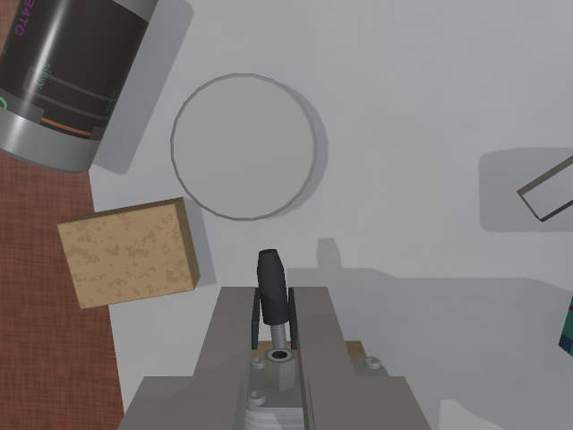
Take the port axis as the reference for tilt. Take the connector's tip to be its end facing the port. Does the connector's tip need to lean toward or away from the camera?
It needs to lean away from the camera.

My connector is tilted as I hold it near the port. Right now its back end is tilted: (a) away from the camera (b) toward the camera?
a

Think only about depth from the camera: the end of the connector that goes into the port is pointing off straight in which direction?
Toward the camera

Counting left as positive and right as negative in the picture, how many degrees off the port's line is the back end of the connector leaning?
7°

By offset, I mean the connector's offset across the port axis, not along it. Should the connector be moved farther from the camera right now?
No

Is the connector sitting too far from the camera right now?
Yes

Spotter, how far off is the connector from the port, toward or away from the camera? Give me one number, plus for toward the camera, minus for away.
-2.8 mm
